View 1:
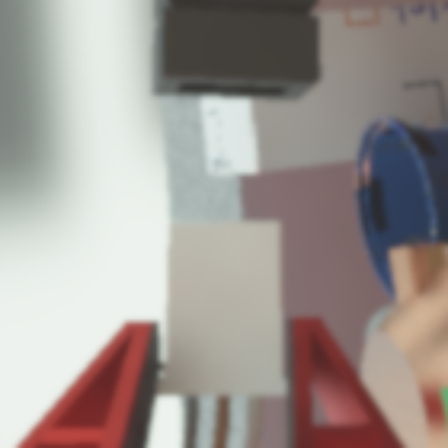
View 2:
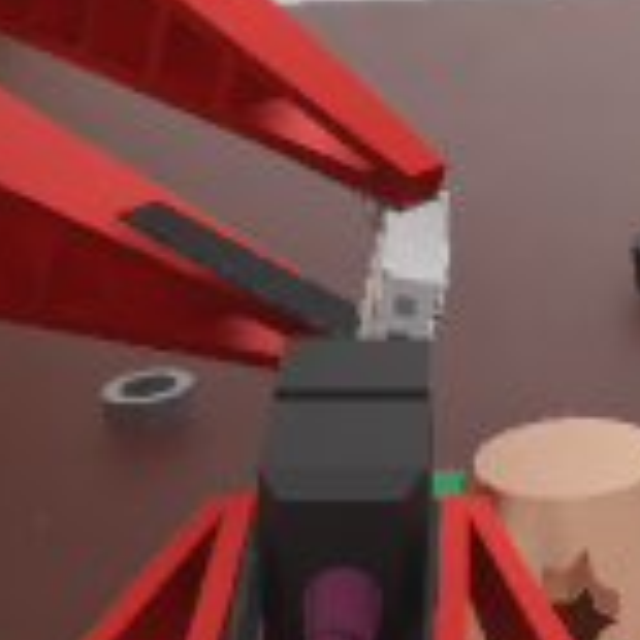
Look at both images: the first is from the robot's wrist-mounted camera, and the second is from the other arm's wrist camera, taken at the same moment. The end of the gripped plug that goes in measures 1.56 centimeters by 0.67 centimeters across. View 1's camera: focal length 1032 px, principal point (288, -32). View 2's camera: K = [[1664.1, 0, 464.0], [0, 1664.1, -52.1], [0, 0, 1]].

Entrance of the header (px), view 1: (233, 89)
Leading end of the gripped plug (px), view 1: (225, 223)
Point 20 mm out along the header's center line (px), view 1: (232, 231)
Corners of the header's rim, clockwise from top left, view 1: (181, 82), (293, 86), (282, 96), (175, 92)
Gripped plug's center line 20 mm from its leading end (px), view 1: (224, 374)
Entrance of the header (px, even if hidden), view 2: (360, 442)
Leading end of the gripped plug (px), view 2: (397, 342)
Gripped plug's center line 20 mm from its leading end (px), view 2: (403, 259)
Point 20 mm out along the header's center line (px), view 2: (371, 340)
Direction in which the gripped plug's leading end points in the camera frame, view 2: [0.00, 0.26, -0.97]
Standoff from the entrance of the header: 18.6 mm
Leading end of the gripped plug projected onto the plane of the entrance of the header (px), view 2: (389, 437)
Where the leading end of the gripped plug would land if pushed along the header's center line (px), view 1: (227, 93)
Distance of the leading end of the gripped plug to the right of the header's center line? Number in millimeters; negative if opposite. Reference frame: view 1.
-1.0
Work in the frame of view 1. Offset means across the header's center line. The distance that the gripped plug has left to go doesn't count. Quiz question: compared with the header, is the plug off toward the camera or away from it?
Away from it
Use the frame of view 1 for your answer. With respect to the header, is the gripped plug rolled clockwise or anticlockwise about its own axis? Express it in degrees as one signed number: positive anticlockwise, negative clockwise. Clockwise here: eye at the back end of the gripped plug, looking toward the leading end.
13
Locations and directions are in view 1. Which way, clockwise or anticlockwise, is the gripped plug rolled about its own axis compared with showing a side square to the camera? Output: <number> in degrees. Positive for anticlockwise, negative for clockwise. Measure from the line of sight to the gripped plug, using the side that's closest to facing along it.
4
